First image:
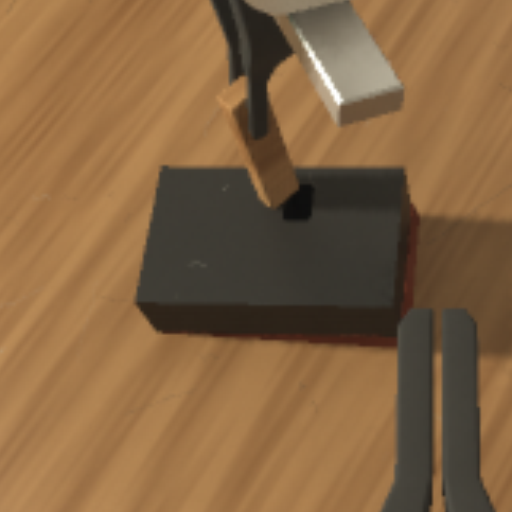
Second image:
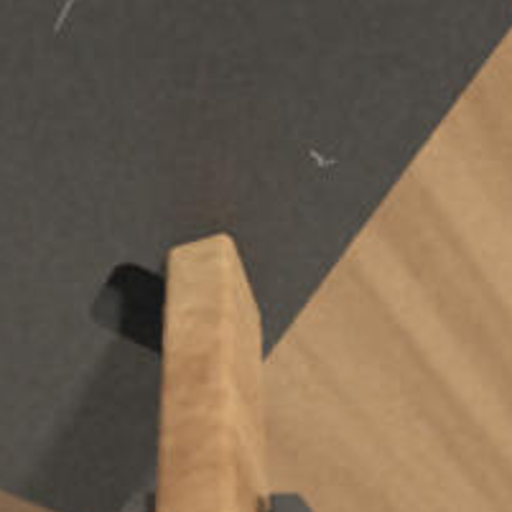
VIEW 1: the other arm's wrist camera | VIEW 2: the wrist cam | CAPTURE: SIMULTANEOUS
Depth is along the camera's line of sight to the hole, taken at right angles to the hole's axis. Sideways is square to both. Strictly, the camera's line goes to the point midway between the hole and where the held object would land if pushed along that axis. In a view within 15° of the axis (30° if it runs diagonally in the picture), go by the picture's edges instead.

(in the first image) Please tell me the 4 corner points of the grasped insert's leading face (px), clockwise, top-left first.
[258, 198], [286, 174], [301, 187], [273, 211]
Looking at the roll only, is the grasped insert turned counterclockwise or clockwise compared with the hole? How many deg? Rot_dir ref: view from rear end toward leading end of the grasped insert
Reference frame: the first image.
41 deg clockwise
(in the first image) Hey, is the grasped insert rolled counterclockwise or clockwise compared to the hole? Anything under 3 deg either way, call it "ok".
clockwise
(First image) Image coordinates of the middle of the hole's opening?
[298, 202]
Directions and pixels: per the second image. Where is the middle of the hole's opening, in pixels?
[157, 315]
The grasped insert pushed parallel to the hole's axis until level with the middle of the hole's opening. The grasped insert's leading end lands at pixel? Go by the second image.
[214, 285]
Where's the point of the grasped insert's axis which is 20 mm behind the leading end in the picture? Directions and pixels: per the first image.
[262, 146]
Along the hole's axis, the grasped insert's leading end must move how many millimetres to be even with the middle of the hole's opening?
0 mm
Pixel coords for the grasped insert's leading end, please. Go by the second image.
[214, 286]
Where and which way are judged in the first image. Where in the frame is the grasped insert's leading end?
[279, 192]
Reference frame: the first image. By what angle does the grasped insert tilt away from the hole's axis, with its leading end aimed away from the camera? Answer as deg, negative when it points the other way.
0
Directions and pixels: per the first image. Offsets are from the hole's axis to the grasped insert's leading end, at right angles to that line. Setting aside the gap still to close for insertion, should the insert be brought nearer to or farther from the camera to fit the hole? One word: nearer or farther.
nearer
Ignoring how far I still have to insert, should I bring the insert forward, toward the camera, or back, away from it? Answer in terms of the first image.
I should bring it forward.
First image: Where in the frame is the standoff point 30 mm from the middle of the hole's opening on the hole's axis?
[273, 131]
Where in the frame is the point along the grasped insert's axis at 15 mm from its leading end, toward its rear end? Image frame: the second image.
[214, 385]
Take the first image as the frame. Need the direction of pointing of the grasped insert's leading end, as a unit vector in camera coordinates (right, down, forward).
[0.08, 0.38, 0.92]
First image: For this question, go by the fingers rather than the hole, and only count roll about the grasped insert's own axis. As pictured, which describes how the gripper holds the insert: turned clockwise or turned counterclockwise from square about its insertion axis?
It's held turned counterclockwise from square.
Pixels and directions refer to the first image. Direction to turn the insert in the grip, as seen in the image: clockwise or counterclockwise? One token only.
clockwise
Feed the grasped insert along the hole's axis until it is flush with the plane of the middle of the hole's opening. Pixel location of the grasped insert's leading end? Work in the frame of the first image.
[280, 192]
